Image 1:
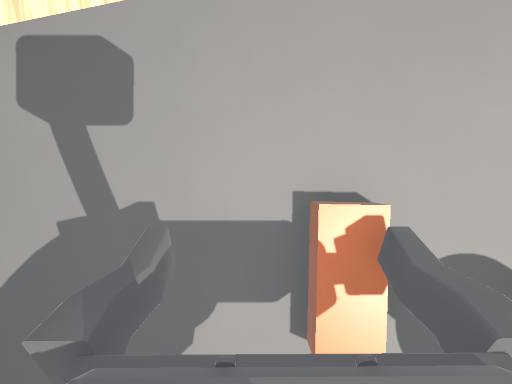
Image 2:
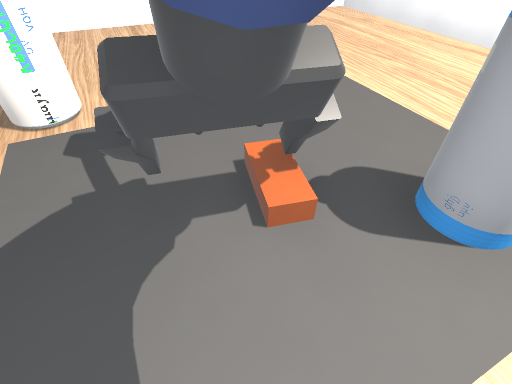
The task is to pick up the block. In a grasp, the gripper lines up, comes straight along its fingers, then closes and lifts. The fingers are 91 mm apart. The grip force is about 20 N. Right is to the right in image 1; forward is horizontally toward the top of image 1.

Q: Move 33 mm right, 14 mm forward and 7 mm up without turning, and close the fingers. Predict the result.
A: The fingers miss it, and close on air.

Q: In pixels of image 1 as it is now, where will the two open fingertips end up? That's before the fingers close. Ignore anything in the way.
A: [248, 214] and [471, 214]

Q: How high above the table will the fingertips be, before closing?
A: 33 mm

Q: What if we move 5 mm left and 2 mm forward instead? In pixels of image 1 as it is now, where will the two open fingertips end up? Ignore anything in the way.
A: [160, 241] and [370, 240]

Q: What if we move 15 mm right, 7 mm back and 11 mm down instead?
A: [210, 255] and [401, 254]

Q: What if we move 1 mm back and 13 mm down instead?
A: [180, 241] and [369, 240]

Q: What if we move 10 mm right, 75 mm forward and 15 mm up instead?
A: [184, 52] and [429, 52]
